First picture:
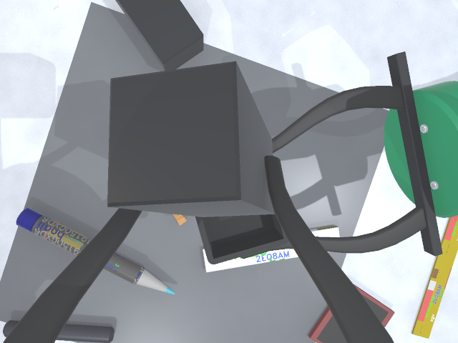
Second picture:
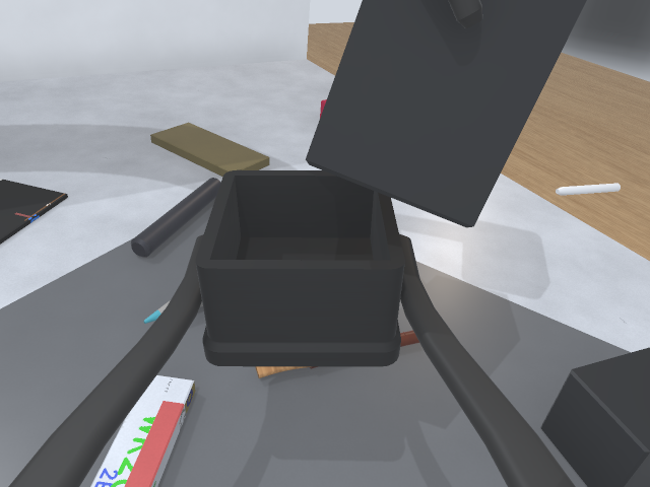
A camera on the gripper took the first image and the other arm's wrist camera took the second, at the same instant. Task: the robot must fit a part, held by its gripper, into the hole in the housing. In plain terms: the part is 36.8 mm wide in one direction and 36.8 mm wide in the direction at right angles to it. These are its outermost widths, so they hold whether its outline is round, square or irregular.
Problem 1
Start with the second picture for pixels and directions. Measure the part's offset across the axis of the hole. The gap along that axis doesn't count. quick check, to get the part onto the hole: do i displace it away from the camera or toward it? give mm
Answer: away from the camera, 1.6 mm
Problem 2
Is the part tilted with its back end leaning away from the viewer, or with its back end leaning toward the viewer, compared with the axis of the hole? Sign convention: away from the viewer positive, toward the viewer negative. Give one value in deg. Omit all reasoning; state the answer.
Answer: +15
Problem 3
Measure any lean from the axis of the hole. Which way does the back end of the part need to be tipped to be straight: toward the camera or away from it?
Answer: The back end needs to be tipped toward the camera.
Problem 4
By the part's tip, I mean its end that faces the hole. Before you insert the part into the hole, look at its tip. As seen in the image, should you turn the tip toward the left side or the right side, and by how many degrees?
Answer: The right side, 19 degrees
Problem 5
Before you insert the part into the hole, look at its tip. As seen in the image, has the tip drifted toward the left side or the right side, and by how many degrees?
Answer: The left side, 19 degrees
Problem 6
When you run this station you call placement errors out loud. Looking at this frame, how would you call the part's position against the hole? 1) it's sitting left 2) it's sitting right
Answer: 2
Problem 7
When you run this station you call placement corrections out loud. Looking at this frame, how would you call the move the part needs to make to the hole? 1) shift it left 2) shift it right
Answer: 1
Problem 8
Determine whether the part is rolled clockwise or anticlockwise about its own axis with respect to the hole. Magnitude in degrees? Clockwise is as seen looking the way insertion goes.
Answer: 12 degrees clockwise
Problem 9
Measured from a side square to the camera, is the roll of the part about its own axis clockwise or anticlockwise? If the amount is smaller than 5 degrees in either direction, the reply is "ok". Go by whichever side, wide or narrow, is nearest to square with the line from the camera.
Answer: ok
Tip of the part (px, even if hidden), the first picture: (237, 178)
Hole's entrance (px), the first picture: (239, 214)
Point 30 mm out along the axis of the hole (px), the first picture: (247, 229)
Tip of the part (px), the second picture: (389, 180)
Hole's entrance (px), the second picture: (303, 212)
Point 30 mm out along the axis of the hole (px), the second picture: (301, 96)
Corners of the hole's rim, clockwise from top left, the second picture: (234, 175), (374, 176), (390, 260), (209, 259)
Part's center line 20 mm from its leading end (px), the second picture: (423, 99)
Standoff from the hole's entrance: 10.7 mm
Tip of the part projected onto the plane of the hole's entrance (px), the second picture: (385, 218)
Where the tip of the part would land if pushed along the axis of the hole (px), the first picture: (235, 176)
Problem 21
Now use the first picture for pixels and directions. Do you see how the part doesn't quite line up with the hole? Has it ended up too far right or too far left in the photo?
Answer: It's ended up too far left.
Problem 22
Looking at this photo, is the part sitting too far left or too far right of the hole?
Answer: It's sitting too far left.
